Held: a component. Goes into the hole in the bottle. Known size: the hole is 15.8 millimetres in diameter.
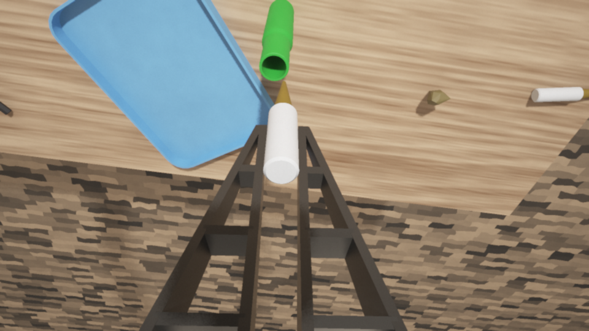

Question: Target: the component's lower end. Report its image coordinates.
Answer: [284, 82]

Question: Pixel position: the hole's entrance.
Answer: [274, 67]

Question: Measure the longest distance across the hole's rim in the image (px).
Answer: 25 px

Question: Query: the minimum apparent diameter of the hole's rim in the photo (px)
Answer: 23 px

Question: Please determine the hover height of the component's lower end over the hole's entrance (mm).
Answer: 30.1 mm

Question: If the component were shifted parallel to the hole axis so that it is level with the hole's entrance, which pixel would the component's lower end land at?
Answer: [285, 60]

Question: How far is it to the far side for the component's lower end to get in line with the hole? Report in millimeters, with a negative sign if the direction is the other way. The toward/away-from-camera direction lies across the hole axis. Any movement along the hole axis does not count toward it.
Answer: +5.4

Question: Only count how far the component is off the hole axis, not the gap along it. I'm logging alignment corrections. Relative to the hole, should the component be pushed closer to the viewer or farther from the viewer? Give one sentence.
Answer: It should be pushed farther from the viewer.

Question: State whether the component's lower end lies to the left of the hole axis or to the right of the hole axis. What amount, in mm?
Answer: right, 6.8 mm

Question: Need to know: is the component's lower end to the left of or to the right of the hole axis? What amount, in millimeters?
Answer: right, 6.8 mm
